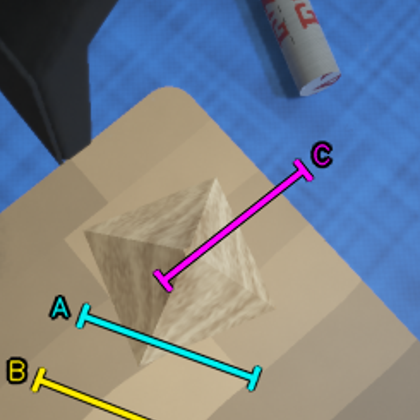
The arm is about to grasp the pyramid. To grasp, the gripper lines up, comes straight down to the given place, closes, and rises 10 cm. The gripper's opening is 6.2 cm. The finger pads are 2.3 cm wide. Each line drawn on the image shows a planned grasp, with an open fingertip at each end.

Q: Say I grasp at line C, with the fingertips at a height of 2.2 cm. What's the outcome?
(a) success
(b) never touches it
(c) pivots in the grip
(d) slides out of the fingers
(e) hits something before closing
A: e
